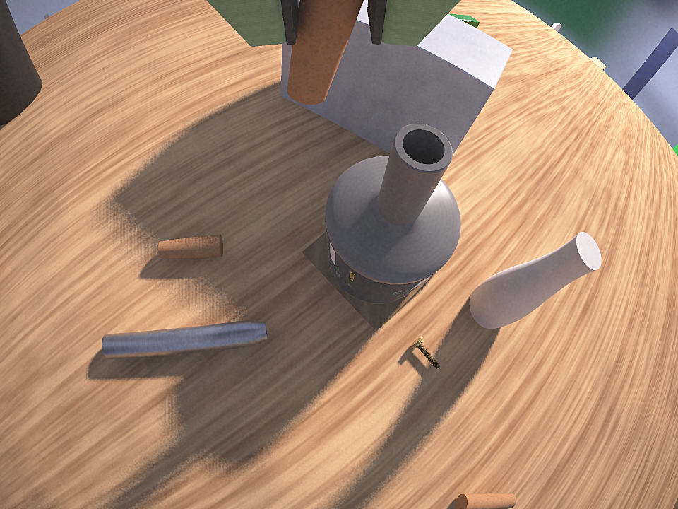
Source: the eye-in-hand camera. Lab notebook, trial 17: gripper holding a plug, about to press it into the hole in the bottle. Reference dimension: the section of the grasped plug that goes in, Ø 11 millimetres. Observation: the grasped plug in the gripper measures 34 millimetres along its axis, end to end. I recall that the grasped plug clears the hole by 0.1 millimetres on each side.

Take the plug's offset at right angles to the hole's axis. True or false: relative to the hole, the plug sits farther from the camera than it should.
True
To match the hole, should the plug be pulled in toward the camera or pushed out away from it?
Pulled in
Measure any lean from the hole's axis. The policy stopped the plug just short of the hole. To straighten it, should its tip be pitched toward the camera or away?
Its tip should be pitched away from the camera.
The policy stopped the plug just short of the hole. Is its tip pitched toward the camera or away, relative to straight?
Its tip is pitched toward the camera.
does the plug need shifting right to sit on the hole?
yes
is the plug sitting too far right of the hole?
no
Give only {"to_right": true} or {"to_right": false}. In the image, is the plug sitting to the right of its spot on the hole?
{"to_right": false}
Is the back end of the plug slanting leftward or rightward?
It slants rightward.
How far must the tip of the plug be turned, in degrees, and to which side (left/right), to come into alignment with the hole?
13 degrees, right
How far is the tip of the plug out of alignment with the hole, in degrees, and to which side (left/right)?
13 degrees, left
